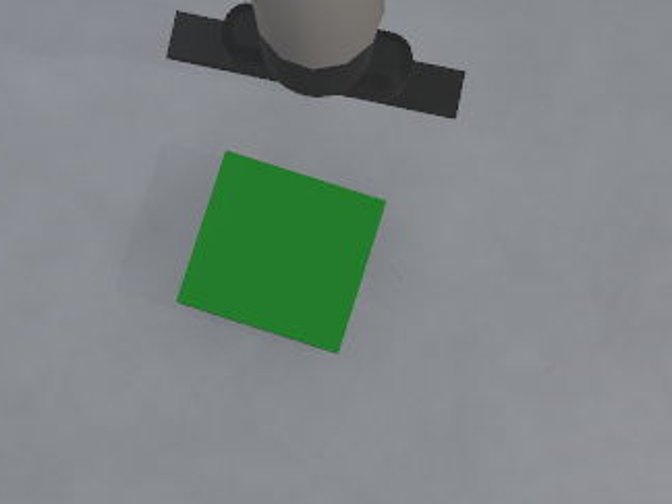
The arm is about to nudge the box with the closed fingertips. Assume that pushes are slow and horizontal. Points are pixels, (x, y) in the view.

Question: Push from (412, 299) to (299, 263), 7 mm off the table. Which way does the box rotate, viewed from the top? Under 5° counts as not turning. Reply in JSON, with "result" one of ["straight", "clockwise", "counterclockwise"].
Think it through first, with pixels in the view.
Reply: In the view, it goes mostly left.
The center of mass is at (282, 253).
The push's line passes through the center of mass.
Pushing left, through the center of mass, slides it with almost no turn.
Answer: {"result": "straight"}
